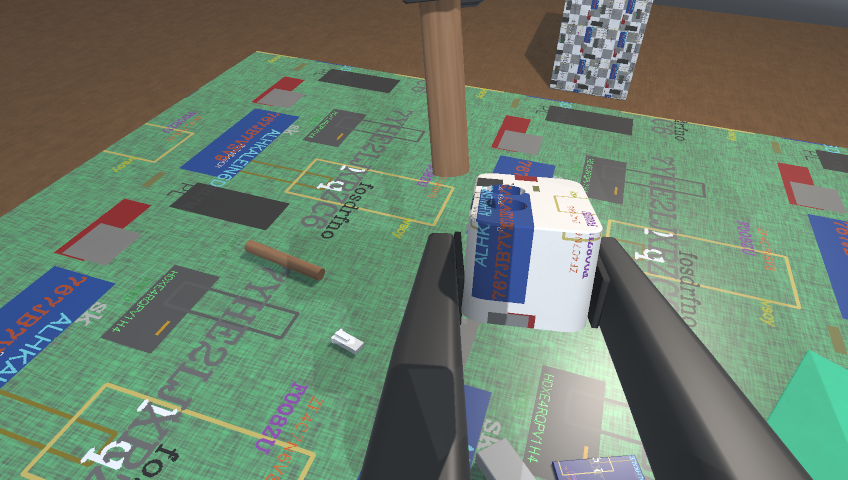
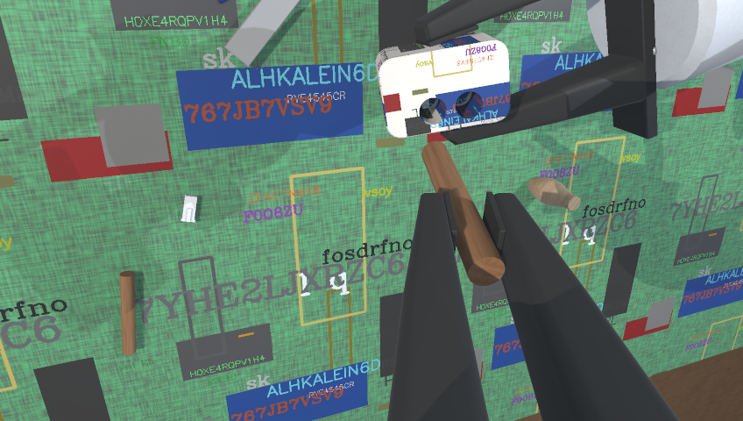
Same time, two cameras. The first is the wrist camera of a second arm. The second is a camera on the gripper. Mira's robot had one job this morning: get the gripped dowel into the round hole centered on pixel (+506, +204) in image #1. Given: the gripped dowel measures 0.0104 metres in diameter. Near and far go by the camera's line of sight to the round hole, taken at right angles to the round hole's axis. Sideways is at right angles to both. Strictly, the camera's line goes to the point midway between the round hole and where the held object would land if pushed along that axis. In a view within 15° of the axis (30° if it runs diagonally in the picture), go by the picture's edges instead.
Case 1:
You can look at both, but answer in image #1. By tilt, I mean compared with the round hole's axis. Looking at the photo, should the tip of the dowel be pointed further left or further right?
It should be pointed further left.

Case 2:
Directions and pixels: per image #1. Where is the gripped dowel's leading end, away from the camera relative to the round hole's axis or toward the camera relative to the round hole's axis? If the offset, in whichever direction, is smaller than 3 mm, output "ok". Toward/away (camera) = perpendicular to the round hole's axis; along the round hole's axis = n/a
away

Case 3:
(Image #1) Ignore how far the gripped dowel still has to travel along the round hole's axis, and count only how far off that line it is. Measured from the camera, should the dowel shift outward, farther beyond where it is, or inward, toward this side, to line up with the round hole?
Inward

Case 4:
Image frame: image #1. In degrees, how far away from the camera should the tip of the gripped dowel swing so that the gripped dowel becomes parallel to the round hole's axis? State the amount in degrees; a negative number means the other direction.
-1.8
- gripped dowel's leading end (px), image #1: (451, 171)
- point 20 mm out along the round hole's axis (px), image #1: (514, 125)
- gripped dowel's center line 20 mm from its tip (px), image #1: (446, 99)
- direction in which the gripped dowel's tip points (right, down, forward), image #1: [0.08, 0.93, 0.37]
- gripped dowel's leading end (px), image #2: (434, 152)
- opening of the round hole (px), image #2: (469, 105)
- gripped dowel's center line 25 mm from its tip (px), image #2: (448, 184)
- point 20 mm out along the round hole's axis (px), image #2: (481, 119)
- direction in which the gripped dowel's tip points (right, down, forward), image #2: [-0.09, -0.55, 0.83]
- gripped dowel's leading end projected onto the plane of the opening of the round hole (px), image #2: (433, 150)
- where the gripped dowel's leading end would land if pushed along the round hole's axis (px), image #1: (450, 183)
